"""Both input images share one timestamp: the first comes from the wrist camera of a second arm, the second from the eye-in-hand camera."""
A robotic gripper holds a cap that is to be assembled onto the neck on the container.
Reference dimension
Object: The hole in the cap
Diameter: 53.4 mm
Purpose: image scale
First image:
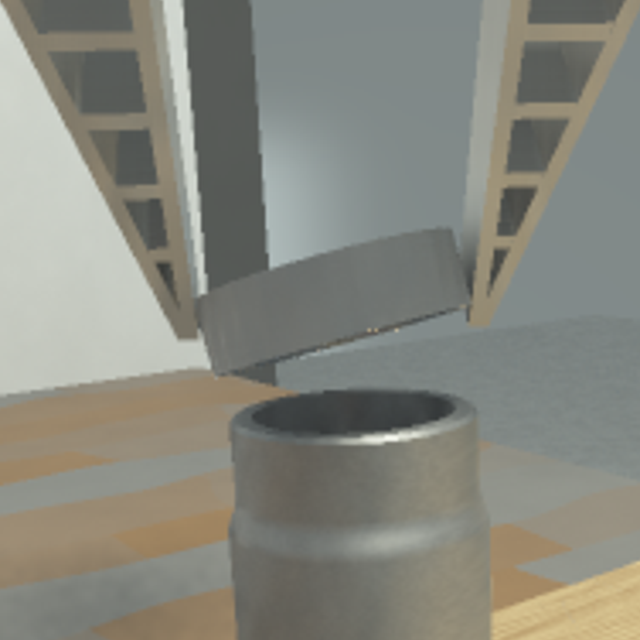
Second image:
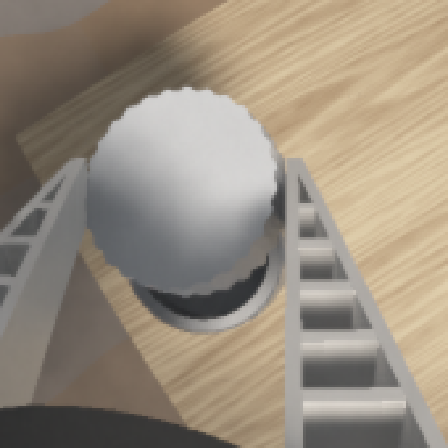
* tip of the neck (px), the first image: (354, 410)
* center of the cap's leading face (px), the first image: (343, 341)
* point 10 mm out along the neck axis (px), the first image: (351, 363)
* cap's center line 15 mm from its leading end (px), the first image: (324, 274)
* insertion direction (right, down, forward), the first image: [0.03, 0.96, 0.28]
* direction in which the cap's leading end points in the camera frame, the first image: [0.27, 0.96, 0.12]
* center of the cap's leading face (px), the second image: (195, 199)
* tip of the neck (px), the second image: (202, 252)
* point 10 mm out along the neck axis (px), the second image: (198, 253)
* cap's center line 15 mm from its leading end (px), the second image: (177, 186)
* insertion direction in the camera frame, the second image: [0.01, 0.07, 1.00]
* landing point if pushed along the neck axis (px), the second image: (200, 201)
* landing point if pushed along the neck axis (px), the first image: (346, 396)
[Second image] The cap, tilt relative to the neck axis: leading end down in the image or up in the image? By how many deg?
down, 10.1°
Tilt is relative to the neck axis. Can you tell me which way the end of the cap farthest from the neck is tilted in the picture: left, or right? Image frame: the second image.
Left
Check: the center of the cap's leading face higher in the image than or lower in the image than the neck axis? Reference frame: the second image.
higher
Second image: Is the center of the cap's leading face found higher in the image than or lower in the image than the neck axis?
higher
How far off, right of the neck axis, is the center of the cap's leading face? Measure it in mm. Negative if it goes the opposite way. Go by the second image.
-0.5
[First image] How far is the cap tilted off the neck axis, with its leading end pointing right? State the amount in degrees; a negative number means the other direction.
+13.0
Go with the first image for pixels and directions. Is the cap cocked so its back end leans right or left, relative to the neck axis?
left
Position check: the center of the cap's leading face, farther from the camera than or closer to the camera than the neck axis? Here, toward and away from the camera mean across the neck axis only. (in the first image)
farther
